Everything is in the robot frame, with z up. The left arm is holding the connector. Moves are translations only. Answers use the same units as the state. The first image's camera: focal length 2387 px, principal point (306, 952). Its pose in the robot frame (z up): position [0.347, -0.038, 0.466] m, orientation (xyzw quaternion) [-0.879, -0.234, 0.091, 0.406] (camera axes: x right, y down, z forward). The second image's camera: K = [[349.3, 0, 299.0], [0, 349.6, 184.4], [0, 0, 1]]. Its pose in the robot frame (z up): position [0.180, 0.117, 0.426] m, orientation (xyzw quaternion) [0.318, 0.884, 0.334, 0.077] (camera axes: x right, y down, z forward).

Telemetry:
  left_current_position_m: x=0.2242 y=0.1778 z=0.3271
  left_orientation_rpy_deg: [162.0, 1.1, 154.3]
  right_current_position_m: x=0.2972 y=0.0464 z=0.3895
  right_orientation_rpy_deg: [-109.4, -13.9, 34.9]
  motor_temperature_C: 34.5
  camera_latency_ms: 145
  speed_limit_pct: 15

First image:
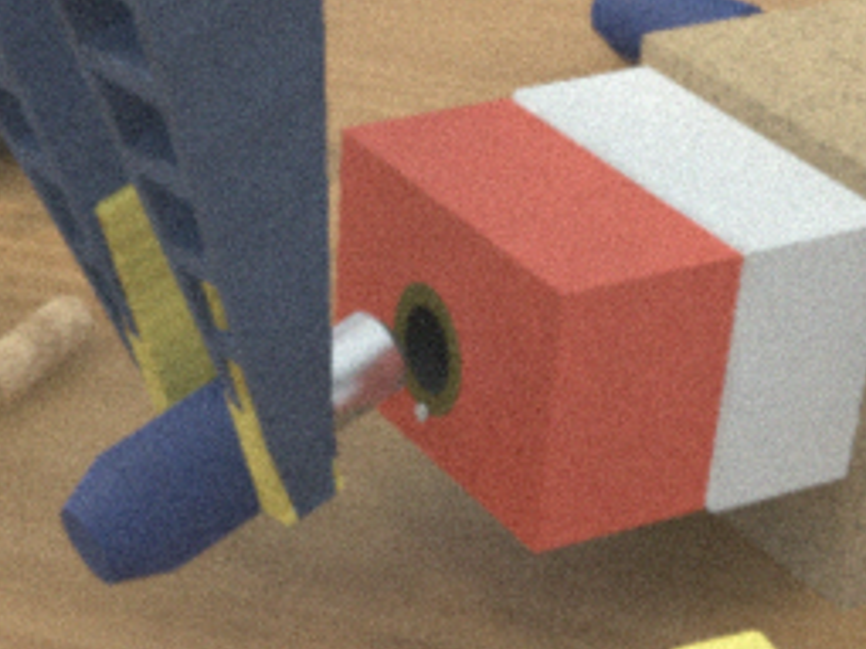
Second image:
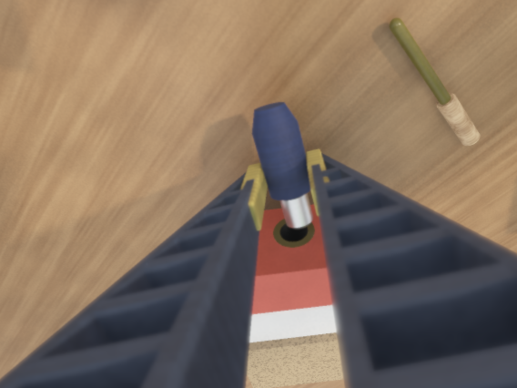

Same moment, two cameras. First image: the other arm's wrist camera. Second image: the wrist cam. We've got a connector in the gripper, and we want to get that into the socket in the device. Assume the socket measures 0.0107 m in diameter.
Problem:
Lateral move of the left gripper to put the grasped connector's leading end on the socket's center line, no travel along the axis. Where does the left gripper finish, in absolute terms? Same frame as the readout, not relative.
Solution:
x=0.2266 y=0.1762 z=0.3270
